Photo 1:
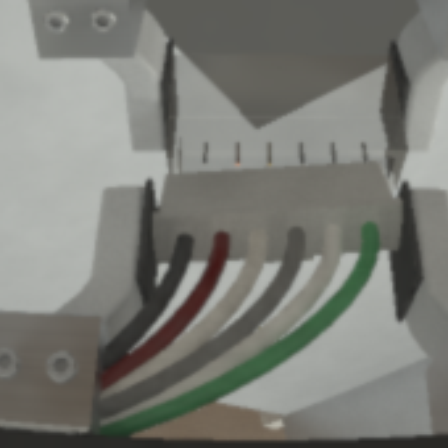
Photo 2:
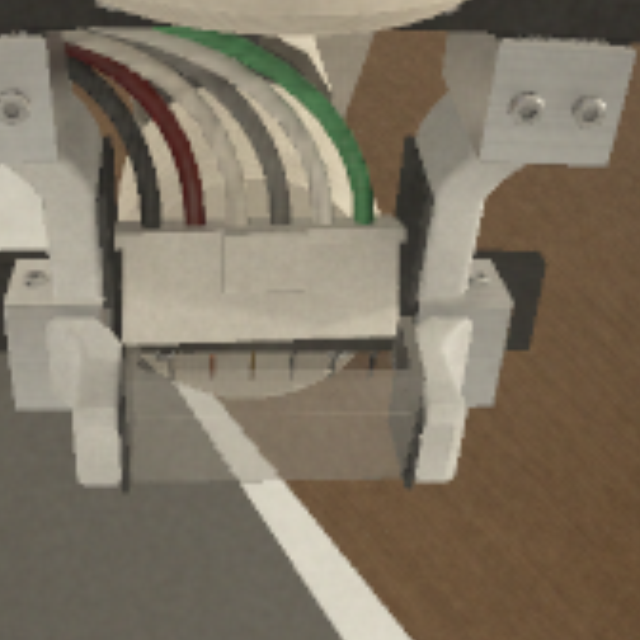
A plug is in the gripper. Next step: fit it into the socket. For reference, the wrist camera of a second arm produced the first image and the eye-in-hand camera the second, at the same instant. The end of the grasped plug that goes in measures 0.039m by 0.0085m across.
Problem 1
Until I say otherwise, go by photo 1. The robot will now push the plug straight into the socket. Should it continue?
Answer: No. Swing the plug's tail end 27° farther from the camera, pivoting on its leading end. Turn it 4° clockwise, as seen from its tail end. Shift the plug 2.5 mm right. Then push it straight in.
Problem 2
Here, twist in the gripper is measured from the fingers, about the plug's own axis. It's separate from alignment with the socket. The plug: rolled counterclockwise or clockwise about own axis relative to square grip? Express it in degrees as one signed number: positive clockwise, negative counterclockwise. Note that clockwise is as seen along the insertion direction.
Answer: -4
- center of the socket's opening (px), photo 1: (286, 171)
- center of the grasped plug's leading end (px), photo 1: (273, 187)
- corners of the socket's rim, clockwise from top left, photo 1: (177, 156), (396, 156), (387, 184), (180, 184)
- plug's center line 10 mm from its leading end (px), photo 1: (276, 216)
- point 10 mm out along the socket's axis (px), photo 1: (288, 217)
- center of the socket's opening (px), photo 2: (274, 347)
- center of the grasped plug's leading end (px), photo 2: (258, 332)
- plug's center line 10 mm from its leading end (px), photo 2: (259, 264)
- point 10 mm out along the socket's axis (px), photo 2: (278, 297)
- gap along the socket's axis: 3.4 mm
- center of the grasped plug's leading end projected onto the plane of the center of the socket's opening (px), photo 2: (257, 349)
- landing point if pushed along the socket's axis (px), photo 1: (273, 172)
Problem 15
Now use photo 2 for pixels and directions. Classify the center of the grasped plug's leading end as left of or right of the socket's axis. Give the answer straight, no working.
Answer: left
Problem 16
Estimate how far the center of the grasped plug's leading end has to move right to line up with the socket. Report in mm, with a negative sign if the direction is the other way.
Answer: 2.4
